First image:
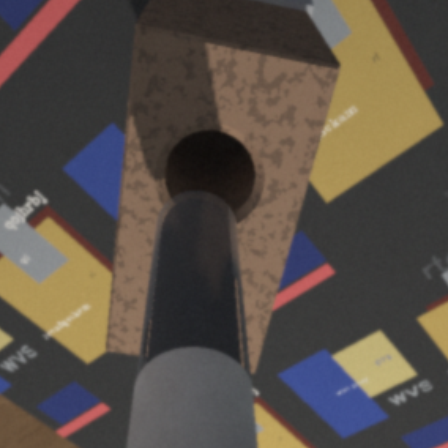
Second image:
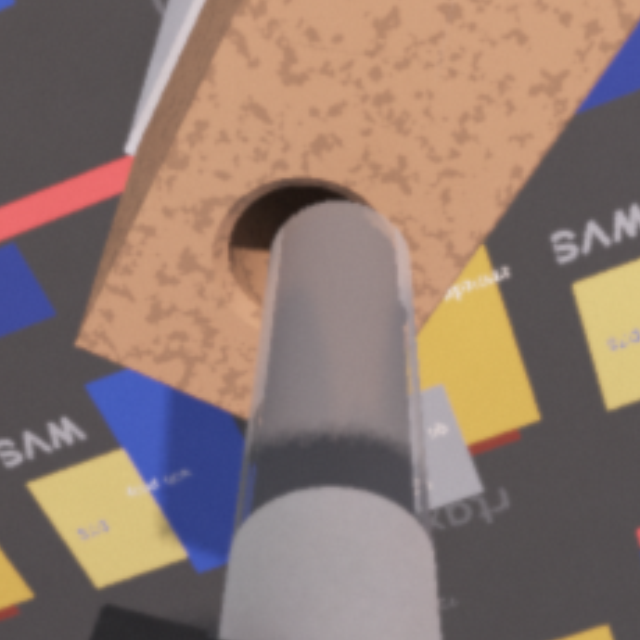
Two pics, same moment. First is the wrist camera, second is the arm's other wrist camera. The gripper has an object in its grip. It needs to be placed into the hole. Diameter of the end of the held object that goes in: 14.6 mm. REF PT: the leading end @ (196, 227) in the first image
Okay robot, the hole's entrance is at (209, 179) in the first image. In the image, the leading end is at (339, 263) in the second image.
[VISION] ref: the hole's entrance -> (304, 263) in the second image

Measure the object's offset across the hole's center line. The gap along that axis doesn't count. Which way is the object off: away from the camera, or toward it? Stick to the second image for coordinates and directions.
toward
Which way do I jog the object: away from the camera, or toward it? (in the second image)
away
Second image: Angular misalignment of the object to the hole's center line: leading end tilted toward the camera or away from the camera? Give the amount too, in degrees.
Away, 2 degrees
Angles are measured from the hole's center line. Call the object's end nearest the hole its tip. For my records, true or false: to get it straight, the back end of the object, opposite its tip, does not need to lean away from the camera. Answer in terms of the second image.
False
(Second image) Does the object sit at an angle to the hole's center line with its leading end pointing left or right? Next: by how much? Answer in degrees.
Right, 1 degree
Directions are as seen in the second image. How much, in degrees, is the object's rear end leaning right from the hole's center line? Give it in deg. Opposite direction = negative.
-1
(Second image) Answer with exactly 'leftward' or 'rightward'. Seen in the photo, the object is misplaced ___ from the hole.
rightward
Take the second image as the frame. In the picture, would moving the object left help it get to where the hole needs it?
Yes
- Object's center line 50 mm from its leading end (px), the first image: (193, 414)
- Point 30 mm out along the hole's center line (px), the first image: (205, 255)
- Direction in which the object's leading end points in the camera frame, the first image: [-0.01, -0.63, 0.77]
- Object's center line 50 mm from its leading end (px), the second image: (331, 603)
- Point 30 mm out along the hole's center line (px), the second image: (298, 425)
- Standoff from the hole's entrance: 8.3 mm
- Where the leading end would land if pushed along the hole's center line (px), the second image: (339, 226)
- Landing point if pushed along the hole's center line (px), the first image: (197, 208)
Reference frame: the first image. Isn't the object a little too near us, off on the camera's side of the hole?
No
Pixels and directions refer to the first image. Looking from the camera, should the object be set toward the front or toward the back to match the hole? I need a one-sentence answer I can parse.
It should be set toward the front.
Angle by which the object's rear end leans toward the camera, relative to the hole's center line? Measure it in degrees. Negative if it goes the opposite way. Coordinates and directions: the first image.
-1
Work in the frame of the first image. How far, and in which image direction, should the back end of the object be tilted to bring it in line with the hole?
2° to the left
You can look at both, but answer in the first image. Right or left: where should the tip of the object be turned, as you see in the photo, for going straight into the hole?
right
